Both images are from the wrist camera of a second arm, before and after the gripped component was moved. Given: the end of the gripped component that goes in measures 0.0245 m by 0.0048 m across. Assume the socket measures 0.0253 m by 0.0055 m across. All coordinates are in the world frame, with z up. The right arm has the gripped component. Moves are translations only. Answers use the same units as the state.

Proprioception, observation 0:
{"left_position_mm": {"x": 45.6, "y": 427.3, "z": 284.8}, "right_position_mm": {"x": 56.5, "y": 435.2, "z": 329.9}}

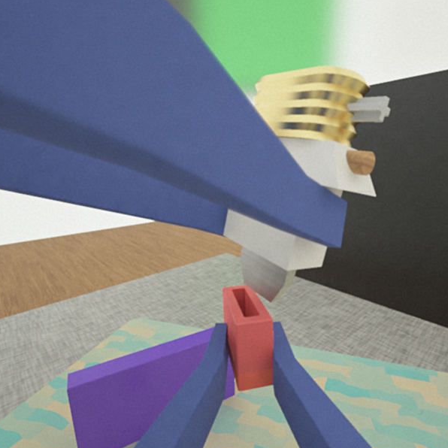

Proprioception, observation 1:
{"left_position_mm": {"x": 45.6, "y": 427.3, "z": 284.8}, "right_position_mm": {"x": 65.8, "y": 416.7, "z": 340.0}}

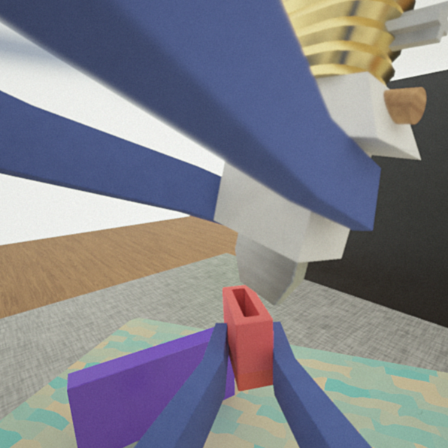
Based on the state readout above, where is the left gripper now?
{"x": 45.6, "y": 427.3, "z": 284.8}
